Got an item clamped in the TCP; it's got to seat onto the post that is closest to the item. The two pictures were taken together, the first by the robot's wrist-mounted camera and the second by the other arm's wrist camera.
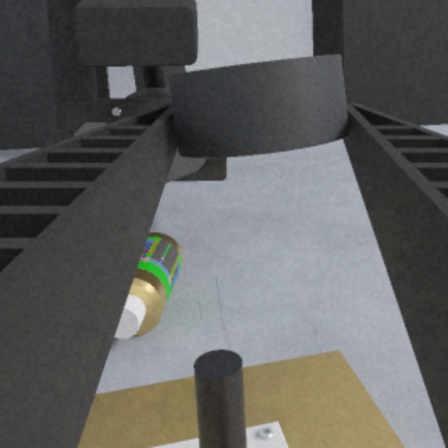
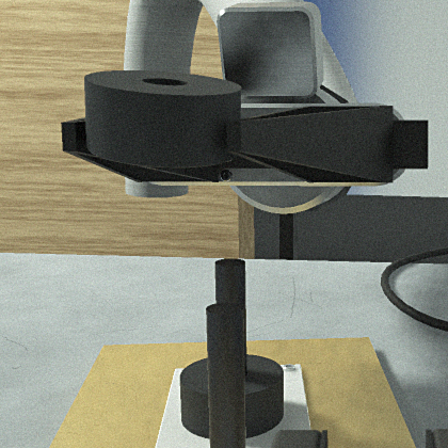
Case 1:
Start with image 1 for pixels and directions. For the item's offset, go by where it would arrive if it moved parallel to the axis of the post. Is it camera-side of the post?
No.
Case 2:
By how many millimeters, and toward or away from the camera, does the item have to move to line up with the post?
10.0 mm toward the camera.
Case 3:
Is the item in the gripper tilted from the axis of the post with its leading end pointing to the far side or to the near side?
Near side
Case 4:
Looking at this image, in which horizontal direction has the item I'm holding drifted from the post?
To the right.
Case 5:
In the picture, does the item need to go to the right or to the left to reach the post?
It needs to go to the left.
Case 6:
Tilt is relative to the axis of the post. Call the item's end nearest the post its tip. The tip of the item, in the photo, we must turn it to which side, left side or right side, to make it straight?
left
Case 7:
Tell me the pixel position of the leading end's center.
[264, 143]
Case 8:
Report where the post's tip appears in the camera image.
[218, 363]
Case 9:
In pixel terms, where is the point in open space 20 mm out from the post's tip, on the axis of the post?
[213, 278]
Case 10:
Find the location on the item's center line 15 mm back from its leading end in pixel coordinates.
[255, 76]
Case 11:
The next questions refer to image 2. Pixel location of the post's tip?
[224, 308]
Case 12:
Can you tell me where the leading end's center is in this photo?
[165, 149]
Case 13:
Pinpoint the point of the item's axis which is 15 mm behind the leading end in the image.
[165, 91]
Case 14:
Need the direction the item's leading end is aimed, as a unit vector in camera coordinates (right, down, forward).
[-0.11, 0.93, 0.35]
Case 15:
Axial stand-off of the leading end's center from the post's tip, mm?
46.5 mm
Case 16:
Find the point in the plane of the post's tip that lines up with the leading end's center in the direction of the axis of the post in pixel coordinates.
[171, 318]
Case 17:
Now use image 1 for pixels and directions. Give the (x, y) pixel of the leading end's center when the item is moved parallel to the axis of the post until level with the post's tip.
[271, 334]
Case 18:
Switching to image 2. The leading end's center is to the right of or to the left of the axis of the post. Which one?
Left
